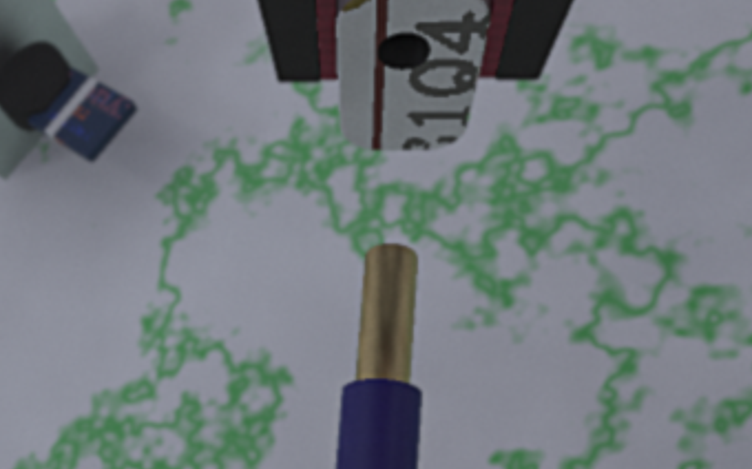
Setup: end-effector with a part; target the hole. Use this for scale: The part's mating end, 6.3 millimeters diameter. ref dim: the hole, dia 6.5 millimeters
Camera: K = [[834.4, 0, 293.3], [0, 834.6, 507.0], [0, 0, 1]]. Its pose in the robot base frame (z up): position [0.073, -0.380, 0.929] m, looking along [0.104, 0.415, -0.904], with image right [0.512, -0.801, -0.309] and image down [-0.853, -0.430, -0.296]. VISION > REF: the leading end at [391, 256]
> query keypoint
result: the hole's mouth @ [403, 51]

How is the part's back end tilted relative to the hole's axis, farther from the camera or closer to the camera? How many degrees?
Closer, 1°
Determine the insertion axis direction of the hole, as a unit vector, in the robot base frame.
[0.88, 0.46, 0.12]
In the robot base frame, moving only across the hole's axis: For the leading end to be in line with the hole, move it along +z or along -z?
+z
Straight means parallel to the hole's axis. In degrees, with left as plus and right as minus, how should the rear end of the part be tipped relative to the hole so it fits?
-3°
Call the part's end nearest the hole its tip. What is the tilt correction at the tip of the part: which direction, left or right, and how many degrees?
Left, 3°
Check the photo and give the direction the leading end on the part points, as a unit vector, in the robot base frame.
[0.90, 0.43, 0.09]
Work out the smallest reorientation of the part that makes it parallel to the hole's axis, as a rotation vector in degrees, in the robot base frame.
[1, -2, 2]
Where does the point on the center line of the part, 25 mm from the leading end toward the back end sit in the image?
[376, 462]
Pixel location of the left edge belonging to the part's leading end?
[364, 255]
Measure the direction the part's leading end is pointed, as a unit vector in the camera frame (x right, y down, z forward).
[0.09, -0.98, 0.19]
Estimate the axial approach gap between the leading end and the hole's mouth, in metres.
0.026 m
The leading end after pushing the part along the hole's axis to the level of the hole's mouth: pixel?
[396, 57]
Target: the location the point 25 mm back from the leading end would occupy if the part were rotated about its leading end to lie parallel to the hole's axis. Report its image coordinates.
[386, 464]
